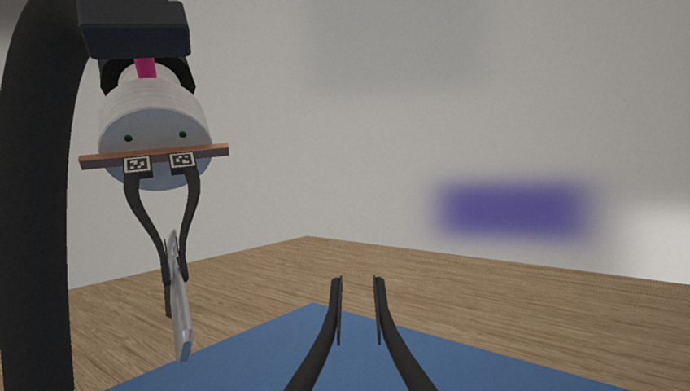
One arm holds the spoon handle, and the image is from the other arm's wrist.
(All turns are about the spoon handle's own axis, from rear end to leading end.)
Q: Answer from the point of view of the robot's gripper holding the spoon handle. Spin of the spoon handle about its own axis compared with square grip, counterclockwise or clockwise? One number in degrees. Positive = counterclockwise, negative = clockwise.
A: 18
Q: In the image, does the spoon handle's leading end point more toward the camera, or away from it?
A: Toward
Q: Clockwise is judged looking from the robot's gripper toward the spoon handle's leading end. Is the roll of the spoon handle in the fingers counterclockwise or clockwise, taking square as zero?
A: Counterclockwise
